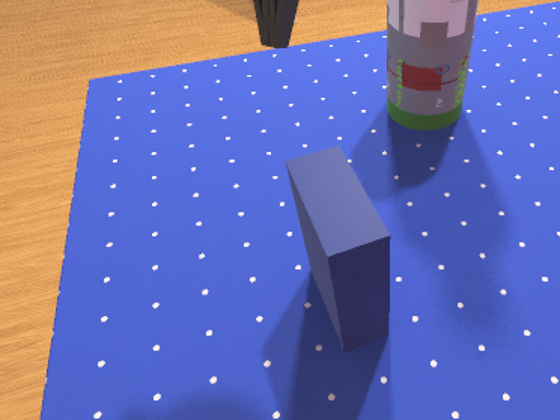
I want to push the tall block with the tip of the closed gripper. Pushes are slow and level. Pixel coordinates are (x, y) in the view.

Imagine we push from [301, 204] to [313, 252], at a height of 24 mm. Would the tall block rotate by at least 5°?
Yes
